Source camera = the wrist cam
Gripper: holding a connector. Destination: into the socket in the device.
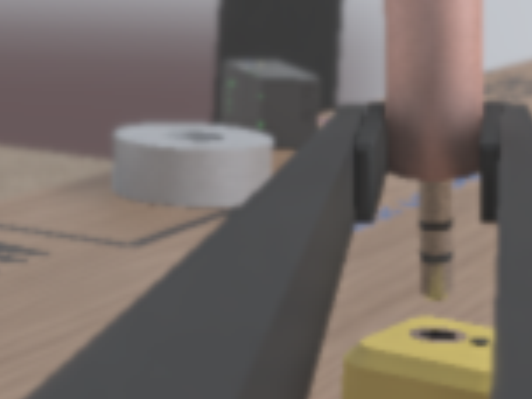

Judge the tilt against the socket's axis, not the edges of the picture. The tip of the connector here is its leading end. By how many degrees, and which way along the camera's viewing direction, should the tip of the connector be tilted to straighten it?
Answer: 5° toward the camera

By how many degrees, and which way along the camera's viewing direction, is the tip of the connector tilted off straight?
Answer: 5° away from the camera

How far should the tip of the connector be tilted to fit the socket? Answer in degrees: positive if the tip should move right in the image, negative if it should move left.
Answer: -4°

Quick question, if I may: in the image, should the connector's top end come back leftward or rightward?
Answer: It should come back 4° rightward.

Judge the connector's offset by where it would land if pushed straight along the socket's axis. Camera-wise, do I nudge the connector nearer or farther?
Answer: nearer

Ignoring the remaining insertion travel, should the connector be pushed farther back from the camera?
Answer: No.
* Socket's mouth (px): x=438, y=335
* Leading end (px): x=436, y=296
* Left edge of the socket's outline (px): x=419, y=334
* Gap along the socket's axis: 3.5 mm
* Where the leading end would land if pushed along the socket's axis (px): x=434, y=328
